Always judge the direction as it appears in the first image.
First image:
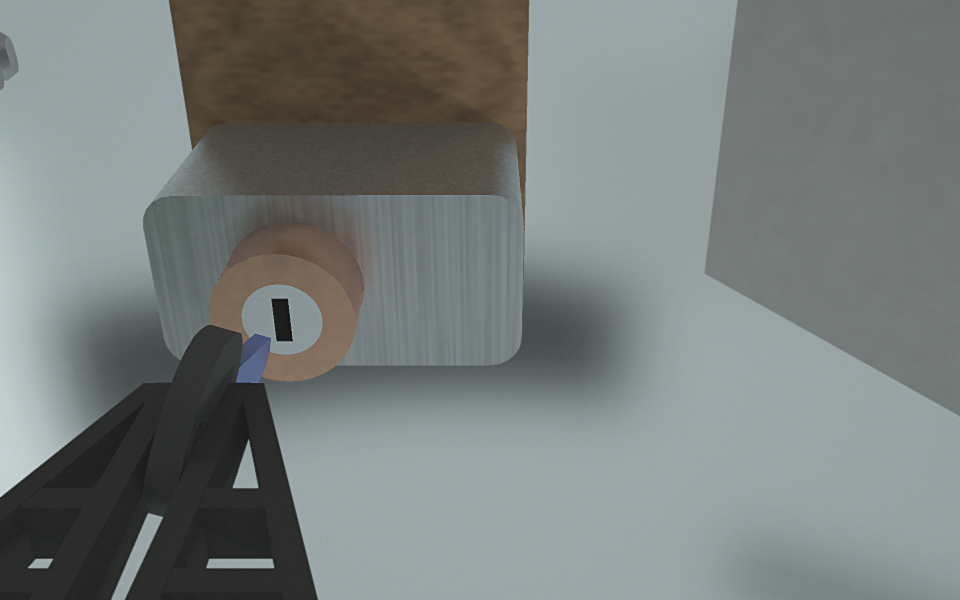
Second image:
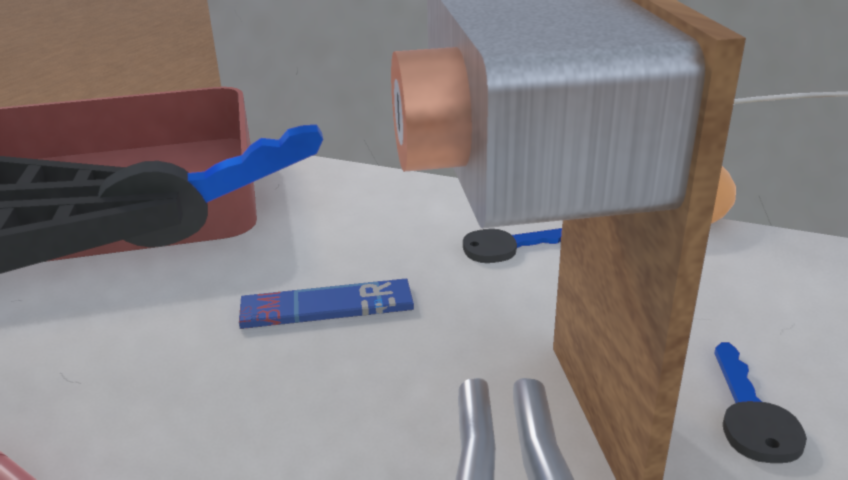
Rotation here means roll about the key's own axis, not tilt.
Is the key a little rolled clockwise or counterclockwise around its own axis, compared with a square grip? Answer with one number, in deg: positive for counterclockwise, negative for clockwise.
-17
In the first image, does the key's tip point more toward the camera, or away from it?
away
